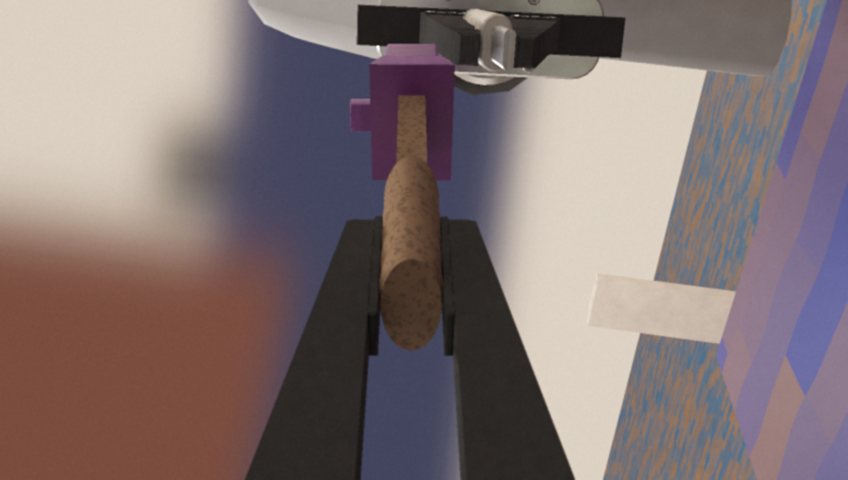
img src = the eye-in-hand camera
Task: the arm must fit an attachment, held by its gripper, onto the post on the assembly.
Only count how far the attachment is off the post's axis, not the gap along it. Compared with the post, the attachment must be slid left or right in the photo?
Right

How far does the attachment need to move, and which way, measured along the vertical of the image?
7.0 mm toward the top

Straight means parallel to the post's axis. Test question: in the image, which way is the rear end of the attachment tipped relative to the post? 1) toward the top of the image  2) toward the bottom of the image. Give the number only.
2

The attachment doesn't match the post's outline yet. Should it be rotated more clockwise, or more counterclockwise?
It should be rotated more clockwise.

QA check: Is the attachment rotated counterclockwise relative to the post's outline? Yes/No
Yes

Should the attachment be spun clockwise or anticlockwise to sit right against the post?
clockwise
